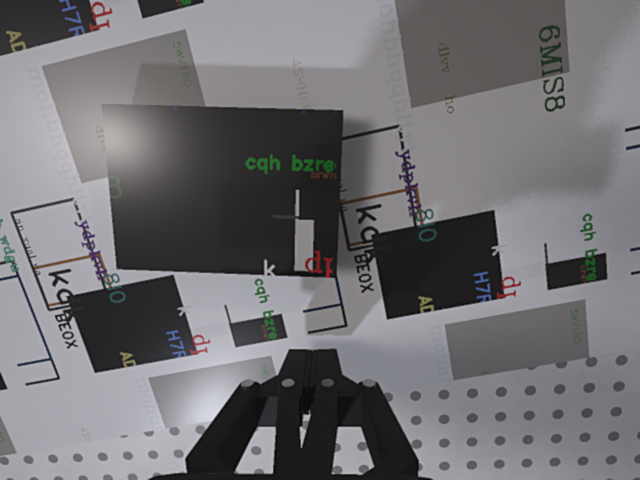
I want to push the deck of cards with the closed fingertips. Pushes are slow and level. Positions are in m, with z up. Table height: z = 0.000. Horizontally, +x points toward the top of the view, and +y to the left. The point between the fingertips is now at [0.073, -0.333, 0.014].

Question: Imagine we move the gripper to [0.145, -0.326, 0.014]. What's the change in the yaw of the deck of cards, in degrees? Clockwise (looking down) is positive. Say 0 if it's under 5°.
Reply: -26
